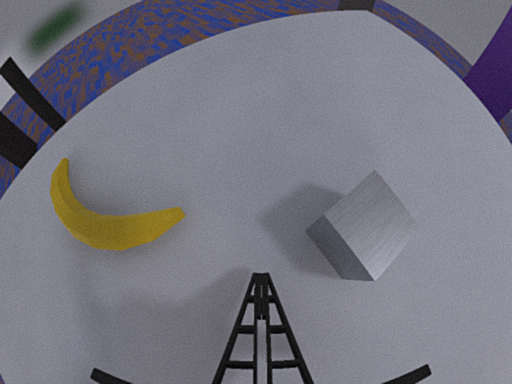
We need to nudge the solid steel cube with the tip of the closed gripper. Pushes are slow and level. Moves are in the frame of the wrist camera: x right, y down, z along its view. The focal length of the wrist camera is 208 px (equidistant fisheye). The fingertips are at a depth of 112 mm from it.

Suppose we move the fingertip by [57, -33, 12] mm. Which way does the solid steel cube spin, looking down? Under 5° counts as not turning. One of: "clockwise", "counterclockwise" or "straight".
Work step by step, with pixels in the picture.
The push goes from [260, 275] to [348, 215].
In the picture, it goes mostly right.
The center of mass is at [359, 229]. Projected to the push's height, it's at [354, 232].
The push's line passes above the center of mass.
Pushing right, above the center of mass, turns it clockwise.
Answer: clockwise

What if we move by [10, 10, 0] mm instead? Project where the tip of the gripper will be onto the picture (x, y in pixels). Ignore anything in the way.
[277, 290]
